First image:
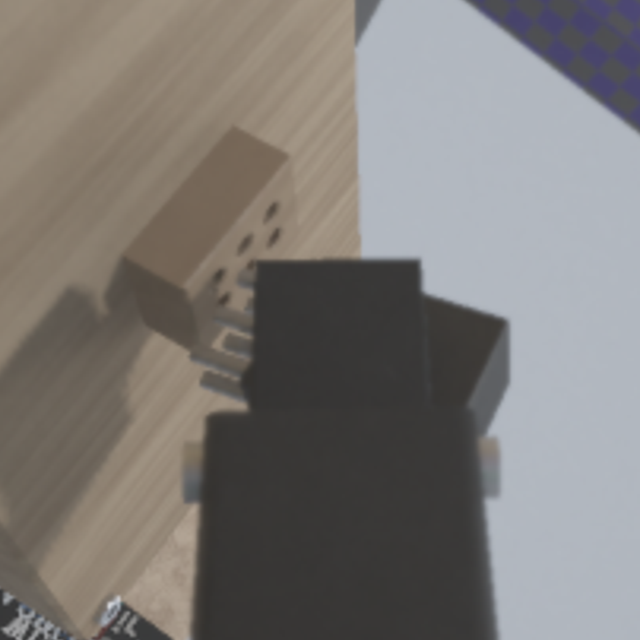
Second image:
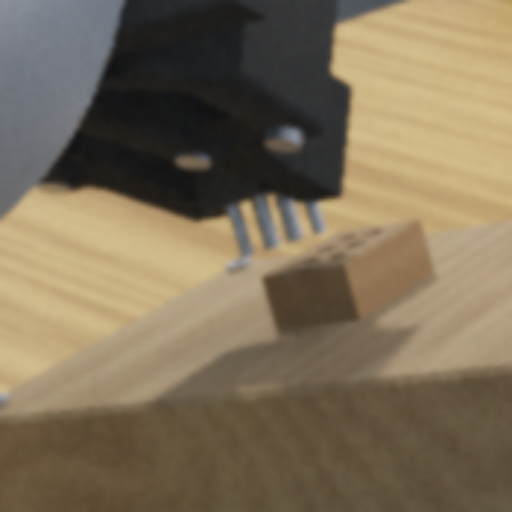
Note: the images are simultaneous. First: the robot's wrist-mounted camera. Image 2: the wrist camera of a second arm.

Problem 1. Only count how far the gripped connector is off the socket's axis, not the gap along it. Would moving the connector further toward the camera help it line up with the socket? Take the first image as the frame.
No

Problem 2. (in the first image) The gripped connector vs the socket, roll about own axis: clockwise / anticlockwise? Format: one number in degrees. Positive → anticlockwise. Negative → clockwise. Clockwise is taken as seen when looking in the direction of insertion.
-2

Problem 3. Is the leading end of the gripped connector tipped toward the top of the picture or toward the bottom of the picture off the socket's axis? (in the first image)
Down

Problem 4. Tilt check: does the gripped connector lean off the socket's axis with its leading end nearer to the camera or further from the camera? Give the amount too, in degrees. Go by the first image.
Further, 3°

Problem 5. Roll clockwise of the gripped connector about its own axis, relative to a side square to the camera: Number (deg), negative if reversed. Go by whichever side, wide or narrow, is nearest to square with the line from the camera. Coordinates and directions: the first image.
+28
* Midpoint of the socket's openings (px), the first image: [247, 259]
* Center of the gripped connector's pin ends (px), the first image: [222, 327]
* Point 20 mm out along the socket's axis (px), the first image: [400, 343]
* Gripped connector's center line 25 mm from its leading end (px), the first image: [441, 401]
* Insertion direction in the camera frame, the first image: [-0.84, -0.46, 0.28]
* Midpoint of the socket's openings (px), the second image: [340, 246]
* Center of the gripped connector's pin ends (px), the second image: [284, 244]
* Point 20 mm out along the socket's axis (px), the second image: [301, 108]
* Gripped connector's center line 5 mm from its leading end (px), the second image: [273, 209]
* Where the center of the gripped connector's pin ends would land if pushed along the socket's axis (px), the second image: [291, 270]
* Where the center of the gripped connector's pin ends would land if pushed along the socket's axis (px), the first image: [194, 311]

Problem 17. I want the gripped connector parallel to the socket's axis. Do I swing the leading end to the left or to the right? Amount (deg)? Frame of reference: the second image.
0°

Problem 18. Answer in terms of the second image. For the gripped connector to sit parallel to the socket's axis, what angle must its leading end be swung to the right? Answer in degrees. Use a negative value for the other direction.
0
